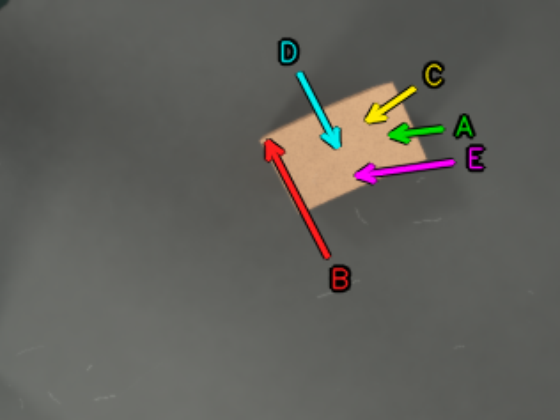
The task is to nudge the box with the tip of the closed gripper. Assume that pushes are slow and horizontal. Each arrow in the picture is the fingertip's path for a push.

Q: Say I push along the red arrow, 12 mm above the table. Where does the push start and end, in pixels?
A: From (327, 256) to (268, 142)

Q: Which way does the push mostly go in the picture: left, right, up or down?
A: up

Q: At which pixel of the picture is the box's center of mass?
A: (338, 144)

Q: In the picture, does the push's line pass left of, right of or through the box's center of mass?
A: Left of it

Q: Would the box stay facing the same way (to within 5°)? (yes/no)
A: no
